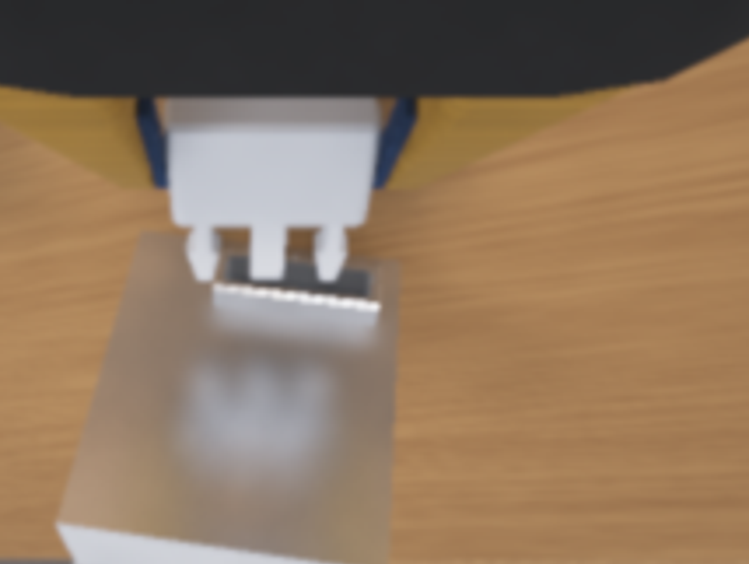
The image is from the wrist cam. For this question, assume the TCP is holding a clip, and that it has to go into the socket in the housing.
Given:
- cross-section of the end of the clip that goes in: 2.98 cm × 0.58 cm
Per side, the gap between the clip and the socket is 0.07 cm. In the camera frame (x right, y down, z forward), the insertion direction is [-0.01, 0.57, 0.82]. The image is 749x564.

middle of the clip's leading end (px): (266, 268)
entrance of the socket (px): (298, 276)
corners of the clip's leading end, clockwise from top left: (198, 257), (333, 257), (335, 280), (197, 280)
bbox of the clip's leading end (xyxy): [197, 257, 335, 280]
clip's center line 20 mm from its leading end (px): (269, 199)
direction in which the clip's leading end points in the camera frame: [0.00, 0.56, 0.83]
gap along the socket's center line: 11 mm
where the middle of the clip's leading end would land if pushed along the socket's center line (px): (264, 302)
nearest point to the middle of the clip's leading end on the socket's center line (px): (301, 241)
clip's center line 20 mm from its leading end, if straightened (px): (269, 198)

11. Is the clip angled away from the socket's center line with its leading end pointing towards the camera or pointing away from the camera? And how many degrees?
1° away

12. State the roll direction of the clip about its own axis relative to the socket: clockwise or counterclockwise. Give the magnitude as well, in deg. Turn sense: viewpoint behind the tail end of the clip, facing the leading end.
8° counterclockwise

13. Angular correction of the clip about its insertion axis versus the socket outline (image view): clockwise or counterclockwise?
clockwise

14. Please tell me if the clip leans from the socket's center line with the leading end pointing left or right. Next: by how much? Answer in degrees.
0°

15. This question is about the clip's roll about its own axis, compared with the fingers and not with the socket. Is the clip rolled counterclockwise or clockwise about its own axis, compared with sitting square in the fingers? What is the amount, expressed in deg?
0°

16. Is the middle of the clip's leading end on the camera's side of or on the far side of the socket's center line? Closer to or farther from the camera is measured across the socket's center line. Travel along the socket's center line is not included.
camera's side

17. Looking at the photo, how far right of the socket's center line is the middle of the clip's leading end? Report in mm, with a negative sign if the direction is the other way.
-7

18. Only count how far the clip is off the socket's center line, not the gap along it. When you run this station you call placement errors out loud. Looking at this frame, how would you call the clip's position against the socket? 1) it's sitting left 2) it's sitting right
1
